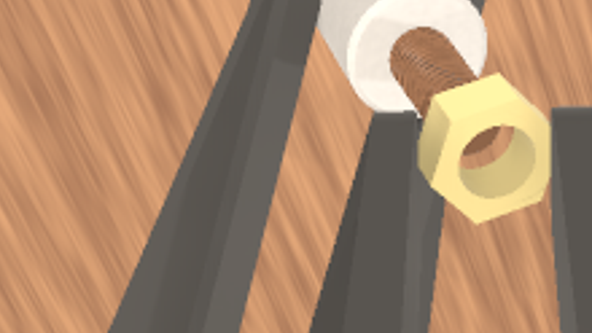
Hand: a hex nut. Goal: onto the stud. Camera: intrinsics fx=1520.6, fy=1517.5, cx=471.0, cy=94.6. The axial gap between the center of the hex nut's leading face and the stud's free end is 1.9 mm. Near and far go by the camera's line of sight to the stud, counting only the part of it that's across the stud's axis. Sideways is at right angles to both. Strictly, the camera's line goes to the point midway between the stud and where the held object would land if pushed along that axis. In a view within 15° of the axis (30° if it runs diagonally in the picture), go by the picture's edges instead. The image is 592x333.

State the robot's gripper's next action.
It's lined up and straight, so guide it straight on.
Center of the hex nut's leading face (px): (476, 133)
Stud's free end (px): (469, 125)
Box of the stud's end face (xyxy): [435, 93, 502, 156]
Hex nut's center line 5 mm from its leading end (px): (497, 161)
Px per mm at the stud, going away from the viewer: 10.4
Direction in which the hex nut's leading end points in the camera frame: [-0.31, -0.42, 0.85]
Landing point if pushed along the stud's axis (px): (469, 123)
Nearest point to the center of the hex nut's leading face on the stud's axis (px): (476, 135)
